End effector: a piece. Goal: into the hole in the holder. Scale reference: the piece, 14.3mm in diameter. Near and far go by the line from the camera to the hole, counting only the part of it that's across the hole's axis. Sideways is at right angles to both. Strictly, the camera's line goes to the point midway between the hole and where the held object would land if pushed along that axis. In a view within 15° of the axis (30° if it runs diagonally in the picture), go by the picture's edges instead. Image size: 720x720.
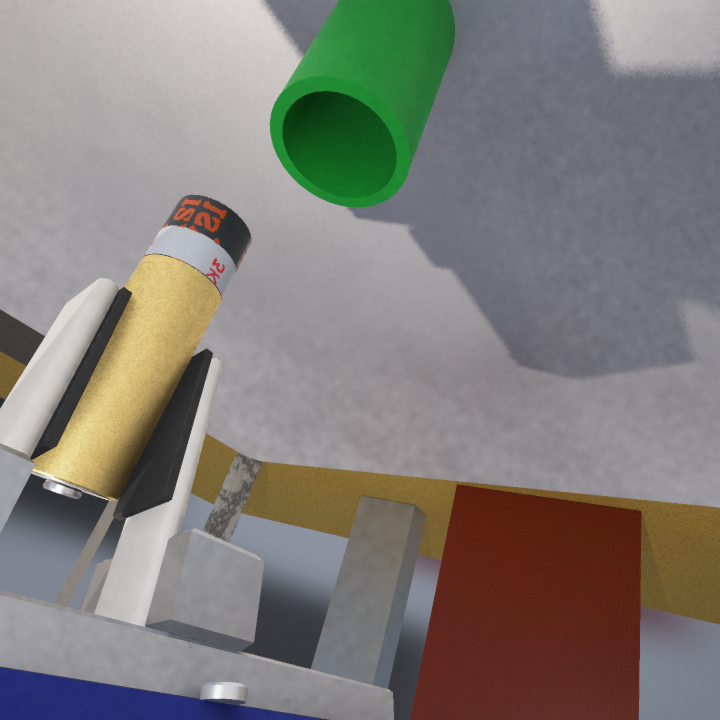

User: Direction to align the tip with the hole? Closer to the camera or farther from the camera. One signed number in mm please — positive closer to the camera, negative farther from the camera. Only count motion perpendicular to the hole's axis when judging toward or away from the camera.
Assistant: 29
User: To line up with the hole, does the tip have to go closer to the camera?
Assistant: yes
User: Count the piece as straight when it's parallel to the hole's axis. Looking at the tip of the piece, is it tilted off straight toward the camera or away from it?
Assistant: Toward
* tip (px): (215, 223)
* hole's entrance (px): (338, 150)
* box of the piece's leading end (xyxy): [178, 193, 252, 250]
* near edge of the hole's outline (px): (368, 106)
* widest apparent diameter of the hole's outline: 124 px
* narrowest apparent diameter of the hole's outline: 95 px
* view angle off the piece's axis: 58 degrees
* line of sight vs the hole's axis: 41 degrees
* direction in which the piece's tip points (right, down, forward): [0.29, -0.86, 0.43]
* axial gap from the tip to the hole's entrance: 2 mm
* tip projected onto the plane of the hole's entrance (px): (219, 217)
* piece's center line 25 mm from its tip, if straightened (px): (149, 333)
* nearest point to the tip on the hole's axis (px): (335, 157)
